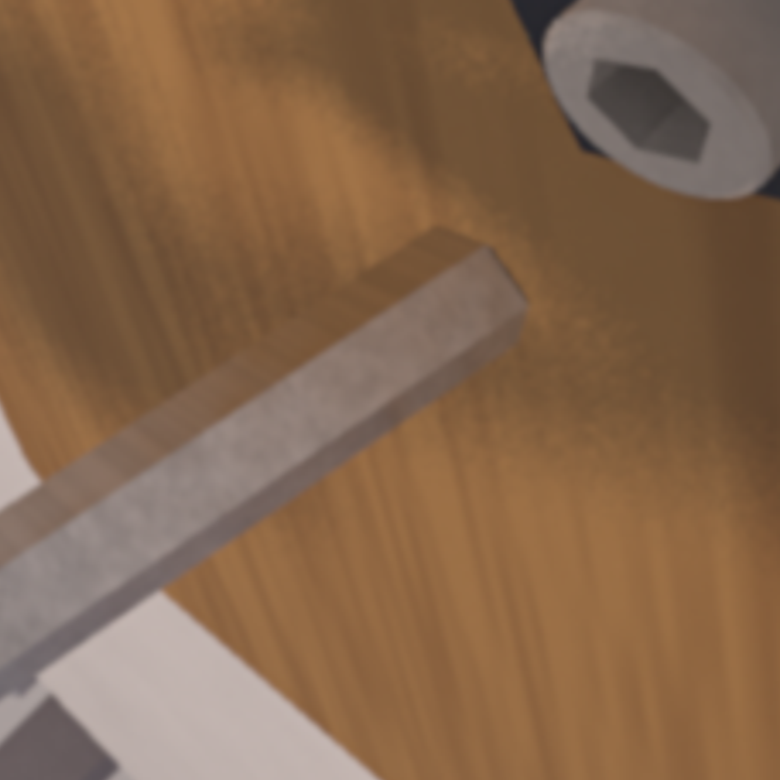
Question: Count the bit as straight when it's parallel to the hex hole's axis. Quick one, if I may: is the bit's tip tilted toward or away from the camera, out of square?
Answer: Away
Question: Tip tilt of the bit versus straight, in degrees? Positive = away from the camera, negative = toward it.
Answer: +3.1°
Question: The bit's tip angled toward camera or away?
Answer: away
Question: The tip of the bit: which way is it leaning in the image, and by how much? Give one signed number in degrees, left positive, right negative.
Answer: -9.3°
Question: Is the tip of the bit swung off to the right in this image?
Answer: Yes.
